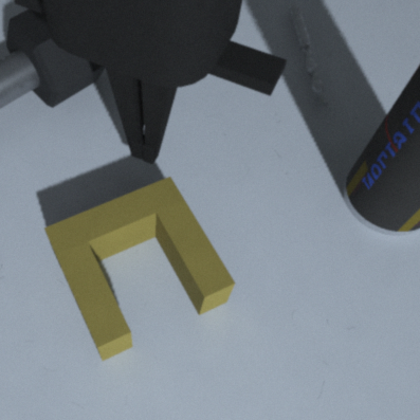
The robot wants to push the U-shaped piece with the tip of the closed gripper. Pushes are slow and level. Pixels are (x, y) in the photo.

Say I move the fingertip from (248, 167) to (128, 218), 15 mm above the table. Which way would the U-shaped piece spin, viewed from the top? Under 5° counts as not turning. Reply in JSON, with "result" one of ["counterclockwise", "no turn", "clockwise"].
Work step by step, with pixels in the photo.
In the photo, it goes mostly left.
The center of mass is at (132, 257).
The push's line passes above the center of mass.
Pushing left, above the center of mass, turns it counterclockwise.
Answer: {"result": "counterclockwise"}
